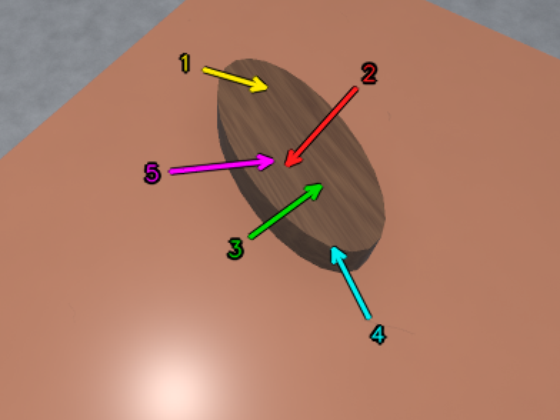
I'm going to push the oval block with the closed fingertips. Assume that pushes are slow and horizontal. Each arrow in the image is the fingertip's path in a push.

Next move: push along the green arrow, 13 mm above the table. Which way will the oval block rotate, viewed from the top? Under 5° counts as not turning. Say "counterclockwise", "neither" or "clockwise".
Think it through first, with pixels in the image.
The push goes from (250, 236) to (319, 186).
In the image, it goes mostly right.
The center of mass is at (291, 157).
The push's line passes below the center of mass.
Pushing right, below the center of mass, turns it counterclockwise.
Answer: counterclockwise
